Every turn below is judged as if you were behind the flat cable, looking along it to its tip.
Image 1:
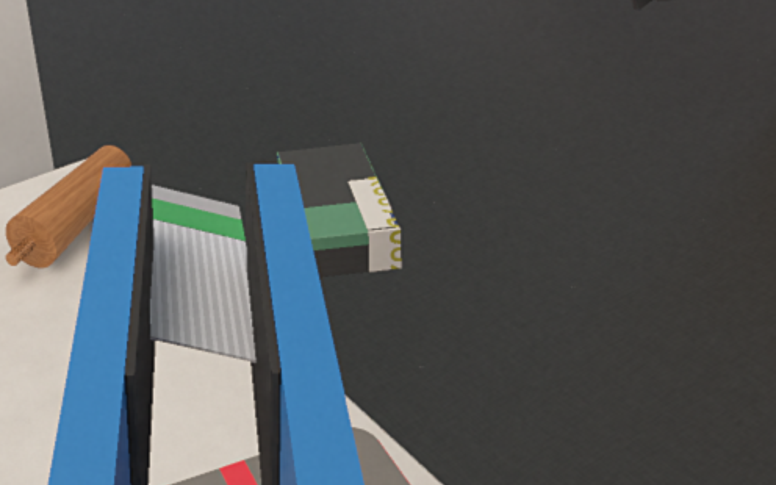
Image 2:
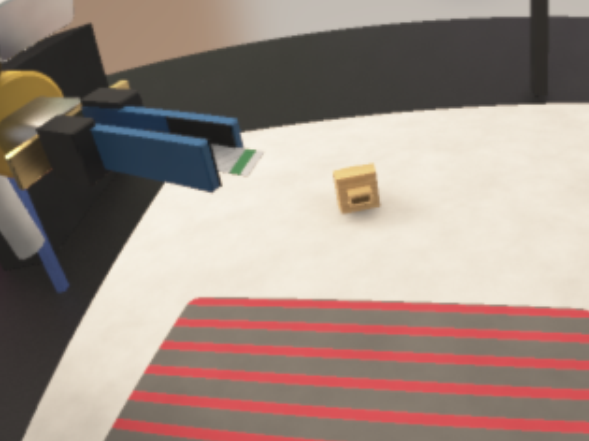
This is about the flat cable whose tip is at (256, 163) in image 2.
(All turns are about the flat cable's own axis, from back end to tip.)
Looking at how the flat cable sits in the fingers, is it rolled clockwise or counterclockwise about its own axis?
Clockwise
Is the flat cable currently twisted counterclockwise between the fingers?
No
